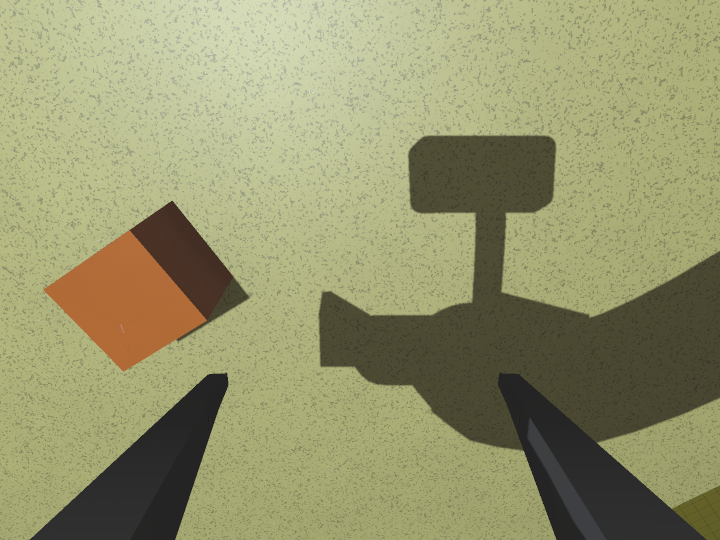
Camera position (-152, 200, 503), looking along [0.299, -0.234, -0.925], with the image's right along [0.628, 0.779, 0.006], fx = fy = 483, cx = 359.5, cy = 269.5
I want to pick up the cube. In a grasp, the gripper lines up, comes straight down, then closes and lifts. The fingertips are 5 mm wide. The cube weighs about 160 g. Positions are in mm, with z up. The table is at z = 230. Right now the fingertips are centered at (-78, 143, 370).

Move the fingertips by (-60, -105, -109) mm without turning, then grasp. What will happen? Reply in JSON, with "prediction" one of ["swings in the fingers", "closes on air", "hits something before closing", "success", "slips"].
{"prediction": "success"}

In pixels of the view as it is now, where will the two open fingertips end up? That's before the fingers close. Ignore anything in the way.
(63, 291) and (225, 291)
